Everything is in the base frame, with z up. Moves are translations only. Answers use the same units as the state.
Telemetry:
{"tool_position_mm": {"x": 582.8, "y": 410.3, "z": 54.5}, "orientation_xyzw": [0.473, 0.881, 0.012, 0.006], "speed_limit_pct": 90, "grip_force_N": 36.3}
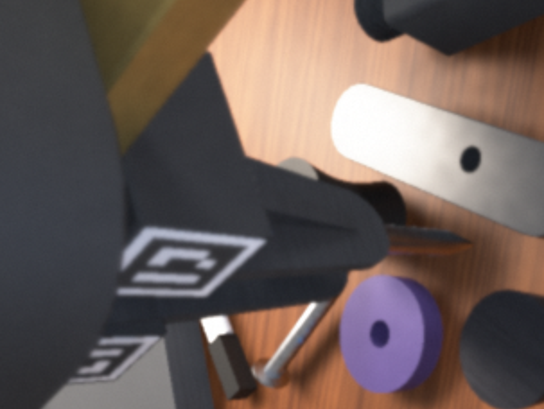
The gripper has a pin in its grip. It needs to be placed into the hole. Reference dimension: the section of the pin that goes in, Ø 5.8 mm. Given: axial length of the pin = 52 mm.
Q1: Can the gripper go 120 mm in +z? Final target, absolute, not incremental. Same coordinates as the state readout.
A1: {"x": 582.8, "y": 410.3, "z": 174.5}
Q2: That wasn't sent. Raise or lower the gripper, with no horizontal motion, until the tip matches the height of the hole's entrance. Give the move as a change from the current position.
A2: {"x": 0.0, "y": 0.0, "z": -4.8}
